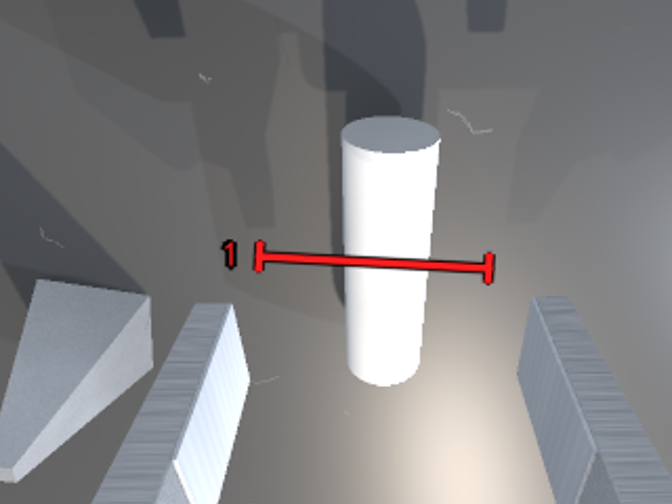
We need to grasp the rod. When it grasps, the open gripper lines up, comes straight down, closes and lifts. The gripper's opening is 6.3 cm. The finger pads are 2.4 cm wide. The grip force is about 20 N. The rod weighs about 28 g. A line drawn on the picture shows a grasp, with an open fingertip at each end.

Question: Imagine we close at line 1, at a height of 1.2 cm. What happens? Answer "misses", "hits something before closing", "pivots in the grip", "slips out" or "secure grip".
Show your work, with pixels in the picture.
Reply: Open fingertips: [259, 256] and [488, 268]
Way in: clear.
The fingers overlap it by 1.1 cm from their tips.
Width at the pads: 2.2 cm
Once gripped, the pads press on it about 5° from head-on.
Weight: about 28 g
Center of mass: [386, 261], 0.0 cm horizontally from the middle of where it's gripped
The pads can hold that.
Answer: secure grip
